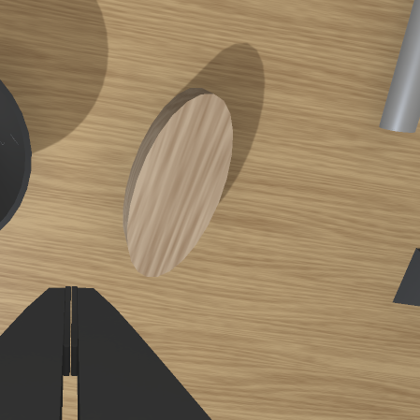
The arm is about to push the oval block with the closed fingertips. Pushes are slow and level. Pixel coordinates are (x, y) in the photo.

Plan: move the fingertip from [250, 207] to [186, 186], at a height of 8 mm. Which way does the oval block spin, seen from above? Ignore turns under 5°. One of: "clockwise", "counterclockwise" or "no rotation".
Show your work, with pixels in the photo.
In the photo, it goes mostly left.
The center of mass is at [173, 184]. Projected to the push's height, it's at [171, 180].
The push's line passes through the center of mass.
Pushing left, through the center of mass, slides it with almost no turn.
Answer: no rotation
